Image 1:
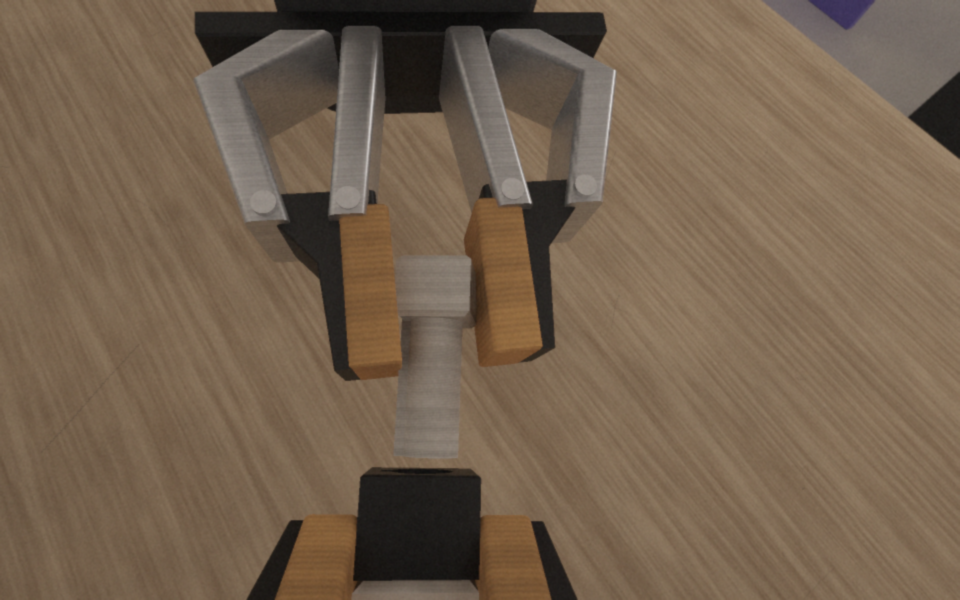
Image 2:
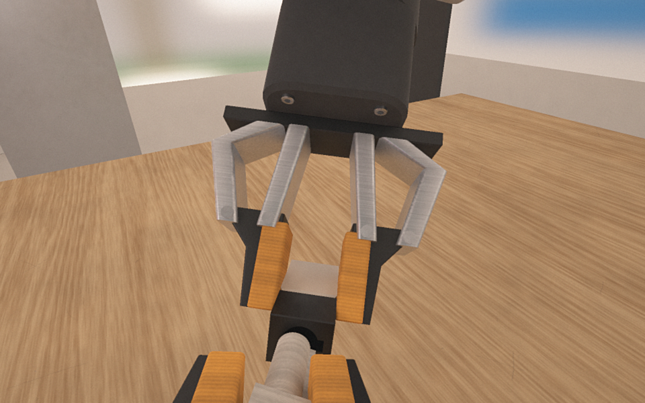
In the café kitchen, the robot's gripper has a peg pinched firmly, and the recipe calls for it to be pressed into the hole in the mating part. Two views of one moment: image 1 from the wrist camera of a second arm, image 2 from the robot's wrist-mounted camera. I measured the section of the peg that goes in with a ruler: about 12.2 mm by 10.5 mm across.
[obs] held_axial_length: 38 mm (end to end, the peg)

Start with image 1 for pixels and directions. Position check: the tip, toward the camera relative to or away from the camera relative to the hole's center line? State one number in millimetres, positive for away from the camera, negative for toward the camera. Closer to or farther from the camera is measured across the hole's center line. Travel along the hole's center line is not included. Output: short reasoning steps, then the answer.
Image 1: tip at (430, 456), hole at (421, 471)
Image 2: tip at (293, 347), hole at (299, 343)
Let g be the gap along the axis, d the offset away from image 1's camera, and s the offset to the right in image 1
s ≈ 1.6 mm
In image 1 it looks 2.6 mm out along the axis: 1.0 g + 0.08 d = 2.6
In image 2 it looks 1.6 mm out along the axis: 0.57 g + 0.82 d + 0.06 s = 1.6
Solving: g = 2.6 mm, d = 0.0 mm
Answer: 0.0
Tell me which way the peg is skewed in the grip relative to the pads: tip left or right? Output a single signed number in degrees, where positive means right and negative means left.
-8
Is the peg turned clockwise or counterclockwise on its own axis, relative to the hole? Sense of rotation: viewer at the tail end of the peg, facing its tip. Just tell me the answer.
Clockwise
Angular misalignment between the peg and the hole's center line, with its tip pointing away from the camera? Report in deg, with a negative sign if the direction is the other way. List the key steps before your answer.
Tip at (430, 456)
30 mm back along its center line: (437, 304)
If it were straight, that would be at (436, 304)
The difference has a component of 0.0 px toward the camera
At about 1.09 px/mm, that's 0.0 / 1.09 = 0.0 mm
Its tail end leans asin(0.0 / 30) = 0° that way
Answer: 0
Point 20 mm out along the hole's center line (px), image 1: (426, 365)
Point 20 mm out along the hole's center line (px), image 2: (290, 388)
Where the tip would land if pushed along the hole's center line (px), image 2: (294, 342)
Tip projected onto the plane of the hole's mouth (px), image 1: (430, 471)
